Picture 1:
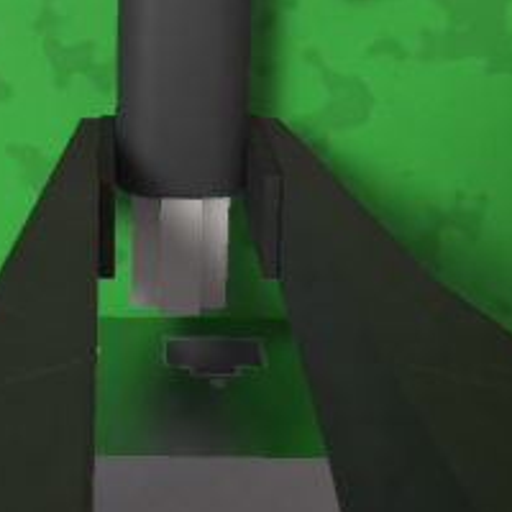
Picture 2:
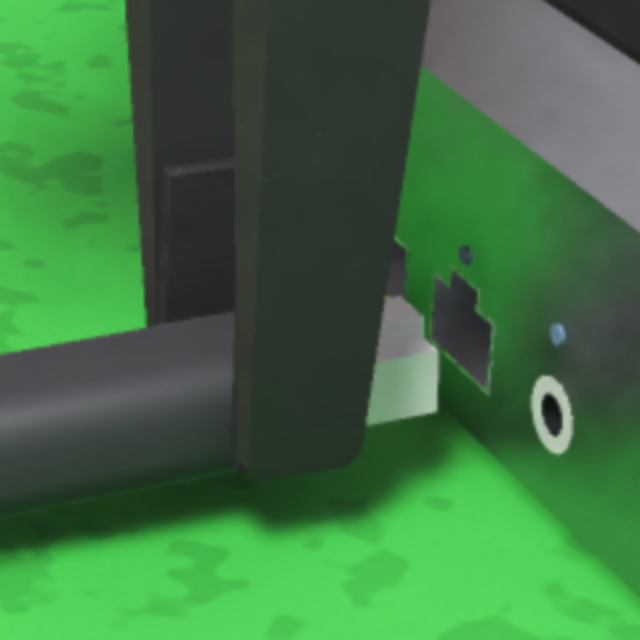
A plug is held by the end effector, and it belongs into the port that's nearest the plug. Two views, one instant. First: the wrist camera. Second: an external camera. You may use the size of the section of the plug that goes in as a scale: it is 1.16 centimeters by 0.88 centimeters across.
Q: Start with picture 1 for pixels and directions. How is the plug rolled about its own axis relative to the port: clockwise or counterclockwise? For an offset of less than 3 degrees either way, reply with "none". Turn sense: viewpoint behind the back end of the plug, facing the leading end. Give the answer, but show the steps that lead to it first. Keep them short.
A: Across its leading end, its midline runs from (130, 297) to (222, 298)
Matched to the port, that would run from (130, 296) to (222, 298)
So it's rolled about 1° counterclockwise
=> none
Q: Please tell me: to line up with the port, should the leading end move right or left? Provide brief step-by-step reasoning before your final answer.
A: Leading end at (176, 297), port at (213, 351)
Gap along the axis ≈ 8.0 mm
Pushed straight in, it lands at (175, 355)
Its miss has a component of 38.1 px left
Scale that way ≈ 7.84 px/mm
Offset = 38.1 / 7.84 = 4.9 mm
=> right
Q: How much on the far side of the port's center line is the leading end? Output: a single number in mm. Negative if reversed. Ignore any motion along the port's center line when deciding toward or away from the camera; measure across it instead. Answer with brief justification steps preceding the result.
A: Picture 1: leading end at (176, 297), port at (213, 351)
Picture 2: leading end at (412, 356), port at (461, 332)
Let g be the gap along the axis, d the offset away from picture 1's camera, and s the offset to the right in picture 1
s ≈ -4.9 mm
In picture 1 it looks 6.5 mm out along the axis: 0.89 g + 0.46 d + 0.01 s = 6.5
In picture 2 it looks 1.6 mm across the axis (down is positive): 0.85 d - 0.53 s = 1.6
Solving: g = 8.0 mm, d = -1.2 mm
=> -1.2
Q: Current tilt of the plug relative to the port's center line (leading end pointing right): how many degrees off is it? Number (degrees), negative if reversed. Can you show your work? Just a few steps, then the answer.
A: Leading end at (176, 297)
30 mm back along its center line: (182, 64)
If it were straight, that would be at (179, 66)
The difference has a component of 2.8 px right
At about 8.33 px/mm, that's 2.8 / 8.33 = 0.3 mm
Its back end leans asin(0.3 / 30) = 1° that way, so its leading end points left
=> -1
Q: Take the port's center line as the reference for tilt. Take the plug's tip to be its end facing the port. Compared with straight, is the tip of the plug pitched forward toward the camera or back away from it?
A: The tip is pitched forward toward the camera.
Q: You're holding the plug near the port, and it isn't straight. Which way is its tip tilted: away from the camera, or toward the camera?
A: toward
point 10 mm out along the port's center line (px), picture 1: (215, 279)
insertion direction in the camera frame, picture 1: [0.00, 0.97, 0.25]
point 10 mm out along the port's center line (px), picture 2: (371, 346)
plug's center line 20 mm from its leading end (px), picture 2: (224, 392)
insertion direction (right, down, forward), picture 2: [0.94, -0.13, 0.31]
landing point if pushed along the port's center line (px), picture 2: (484, 344)
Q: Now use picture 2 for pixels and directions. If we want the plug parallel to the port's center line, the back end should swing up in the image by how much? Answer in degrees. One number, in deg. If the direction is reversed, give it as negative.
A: 1
